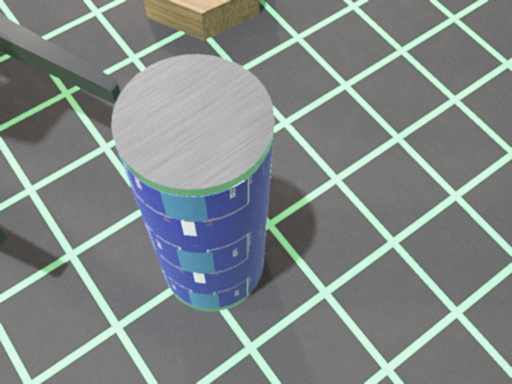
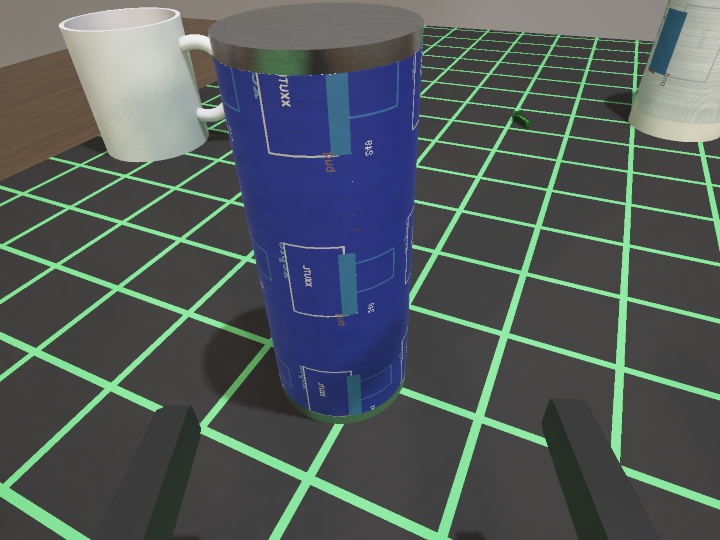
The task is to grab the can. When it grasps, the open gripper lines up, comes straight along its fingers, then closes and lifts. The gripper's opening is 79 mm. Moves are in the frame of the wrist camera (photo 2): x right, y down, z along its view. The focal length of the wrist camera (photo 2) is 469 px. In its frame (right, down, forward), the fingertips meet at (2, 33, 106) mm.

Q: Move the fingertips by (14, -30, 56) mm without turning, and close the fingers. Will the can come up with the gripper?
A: No
